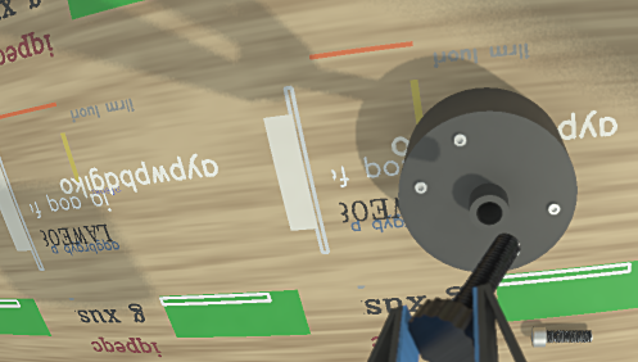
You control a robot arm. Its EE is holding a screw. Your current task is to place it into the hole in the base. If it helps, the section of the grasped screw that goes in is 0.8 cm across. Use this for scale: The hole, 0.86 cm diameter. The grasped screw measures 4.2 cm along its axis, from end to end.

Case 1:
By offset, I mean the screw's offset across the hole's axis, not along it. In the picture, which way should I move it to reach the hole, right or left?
left
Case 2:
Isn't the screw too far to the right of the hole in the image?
Yes
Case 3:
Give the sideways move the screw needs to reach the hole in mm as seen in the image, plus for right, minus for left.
-5 mm
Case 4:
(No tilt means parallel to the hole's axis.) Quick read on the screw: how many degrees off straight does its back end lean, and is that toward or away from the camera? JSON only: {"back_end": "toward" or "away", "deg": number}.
{"back_end": "away", "deg": 6}
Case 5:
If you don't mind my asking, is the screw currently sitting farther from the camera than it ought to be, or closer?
closer
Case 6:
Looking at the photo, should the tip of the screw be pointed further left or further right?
It should be pointed further left.
